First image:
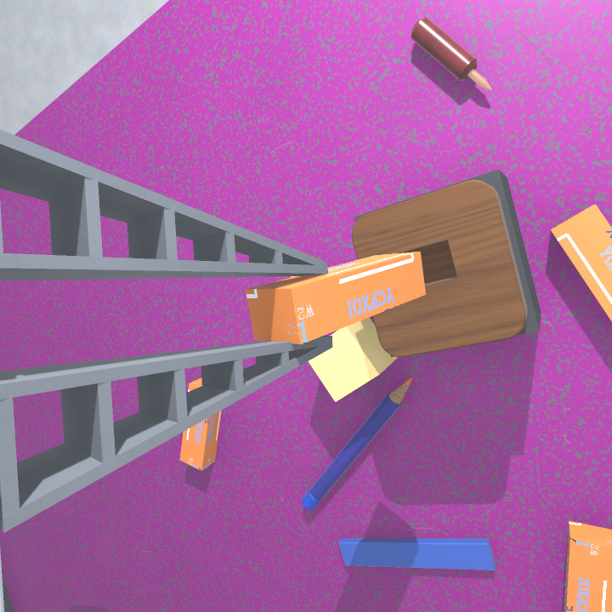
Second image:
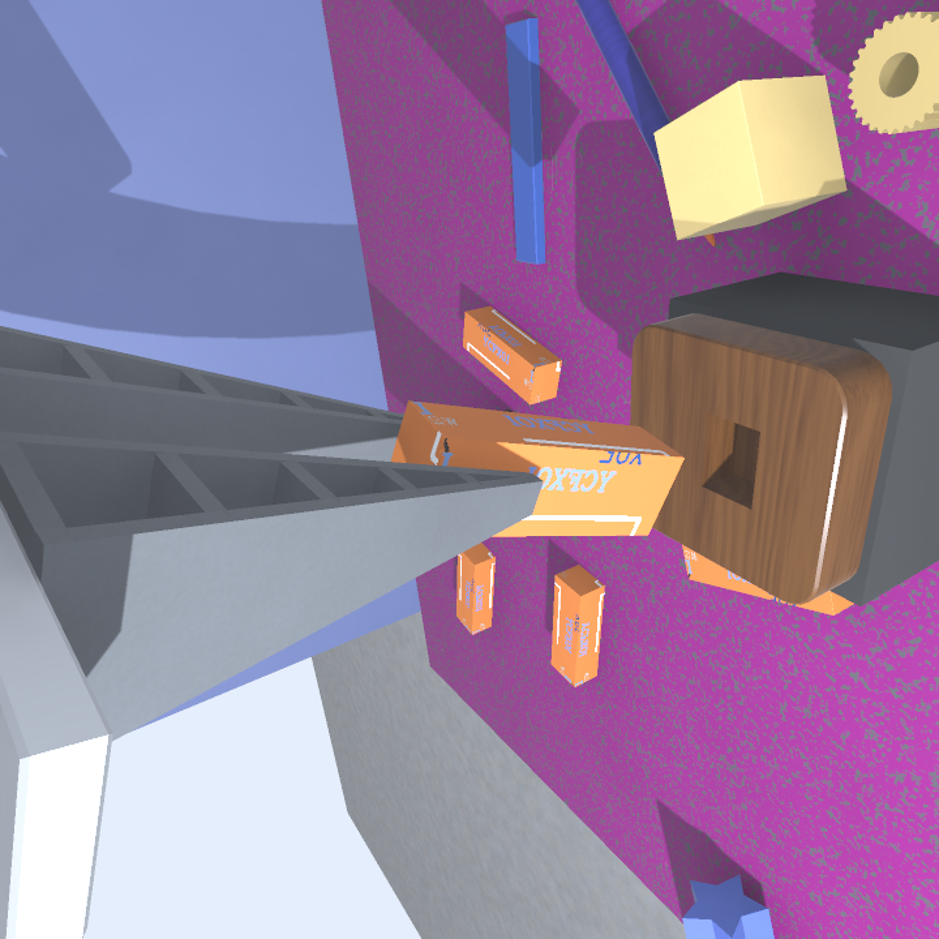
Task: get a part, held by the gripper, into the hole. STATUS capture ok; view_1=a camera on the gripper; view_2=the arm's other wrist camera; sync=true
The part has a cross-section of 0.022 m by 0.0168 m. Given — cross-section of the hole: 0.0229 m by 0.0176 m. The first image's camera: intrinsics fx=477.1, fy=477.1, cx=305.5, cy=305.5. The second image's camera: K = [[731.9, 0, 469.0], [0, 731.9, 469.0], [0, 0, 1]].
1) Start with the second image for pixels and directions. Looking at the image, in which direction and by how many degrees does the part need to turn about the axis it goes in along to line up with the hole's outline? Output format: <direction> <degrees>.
counterclockwise 9
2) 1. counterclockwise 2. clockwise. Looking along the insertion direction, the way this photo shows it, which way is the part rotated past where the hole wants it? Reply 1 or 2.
2
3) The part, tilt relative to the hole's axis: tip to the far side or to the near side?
Far side
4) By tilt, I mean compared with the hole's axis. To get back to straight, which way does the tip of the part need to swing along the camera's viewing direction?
Toward the camera
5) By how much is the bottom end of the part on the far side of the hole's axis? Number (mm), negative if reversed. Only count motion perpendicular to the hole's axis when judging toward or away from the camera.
-3
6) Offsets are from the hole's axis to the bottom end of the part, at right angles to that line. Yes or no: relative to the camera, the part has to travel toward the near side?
No
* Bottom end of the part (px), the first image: [399, 274]
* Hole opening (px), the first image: [427, 265]
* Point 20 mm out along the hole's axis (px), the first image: [416, 269]
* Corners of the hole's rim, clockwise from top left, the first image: [398, 253], [447, 239], [457, 277], [408, 289]
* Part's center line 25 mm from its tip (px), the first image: [359, 287]
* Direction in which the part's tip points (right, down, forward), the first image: [0.71, -0.23, 0.67]
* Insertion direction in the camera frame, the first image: [0.44, -0.16, 0.88]
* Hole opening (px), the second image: [729, 460]
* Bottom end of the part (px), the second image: [644, 480]
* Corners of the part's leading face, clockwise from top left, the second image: [639, 426], [685, 457], [648, 535], [607, 500]
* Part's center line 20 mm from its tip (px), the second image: [585, 477]
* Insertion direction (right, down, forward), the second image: [0.85, -0.28, 0.44]
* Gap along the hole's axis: 32 mm
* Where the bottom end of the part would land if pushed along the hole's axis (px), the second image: [731, 446]
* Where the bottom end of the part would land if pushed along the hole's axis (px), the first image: [418, 267]
